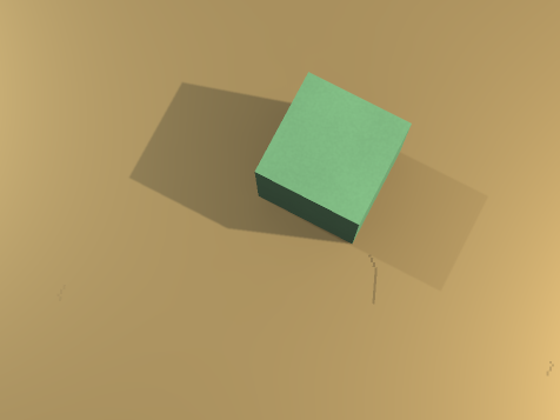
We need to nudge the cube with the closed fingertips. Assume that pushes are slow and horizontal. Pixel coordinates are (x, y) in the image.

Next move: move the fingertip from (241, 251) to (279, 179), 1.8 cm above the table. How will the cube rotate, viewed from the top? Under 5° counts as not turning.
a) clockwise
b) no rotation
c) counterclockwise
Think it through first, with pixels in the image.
In the image, it goes mostly up.
The center of mass is at (331, 161).
The push's line passes left of the center of mass.
Pushing up, left of the center of mass, turns it clockwise.
Answer: a
